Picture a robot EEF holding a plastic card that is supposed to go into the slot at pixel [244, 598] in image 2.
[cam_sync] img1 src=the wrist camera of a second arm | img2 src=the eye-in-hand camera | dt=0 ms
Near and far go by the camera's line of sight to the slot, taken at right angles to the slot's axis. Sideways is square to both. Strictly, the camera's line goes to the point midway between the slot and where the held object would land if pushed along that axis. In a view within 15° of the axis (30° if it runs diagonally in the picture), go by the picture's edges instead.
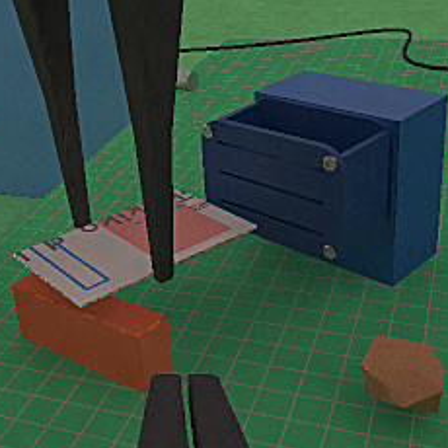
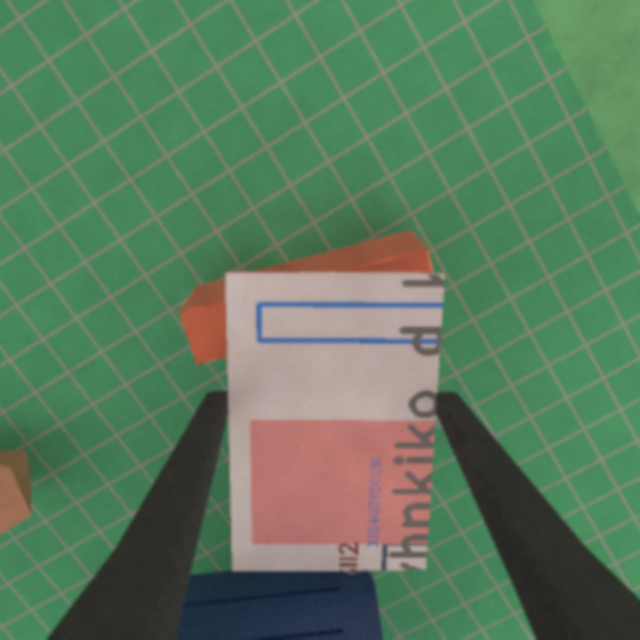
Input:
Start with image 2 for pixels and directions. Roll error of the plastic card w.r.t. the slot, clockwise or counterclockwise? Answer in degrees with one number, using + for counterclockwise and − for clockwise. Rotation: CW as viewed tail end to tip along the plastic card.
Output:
1
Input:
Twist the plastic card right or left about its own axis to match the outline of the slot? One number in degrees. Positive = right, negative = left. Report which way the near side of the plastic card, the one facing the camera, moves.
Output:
-1
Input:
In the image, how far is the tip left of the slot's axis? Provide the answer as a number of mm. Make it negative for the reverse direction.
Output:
-24.6
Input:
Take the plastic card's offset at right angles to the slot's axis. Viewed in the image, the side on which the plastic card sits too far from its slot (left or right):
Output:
Right
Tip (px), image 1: (215, 207)
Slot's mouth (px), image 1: (269, 216)
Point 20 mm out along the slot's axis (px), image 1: (237, 234)
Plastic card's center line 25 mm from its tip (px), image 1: (170, 226)
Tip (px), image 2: (329, 569)
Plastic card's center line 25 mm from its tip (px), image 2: (330, 491)
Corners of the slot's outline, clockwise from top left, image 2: (153, 606), (336, 586), (337, 590), (151, 610)
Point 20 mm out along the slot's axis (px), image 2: (233, 538)
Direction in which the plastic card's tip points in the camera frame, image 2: [-0.01, 0.98, 0.22]
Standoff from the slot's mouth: 6.1 mm
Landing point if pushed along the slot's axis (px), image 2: (331, 588)
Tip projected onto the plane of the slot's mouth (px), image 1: (225, 202)
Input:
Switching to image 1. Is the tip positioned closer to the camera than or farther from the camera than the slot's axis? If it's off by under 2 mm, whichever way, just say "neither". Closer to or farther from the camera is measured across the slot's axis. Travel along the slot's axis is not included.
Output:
Farther
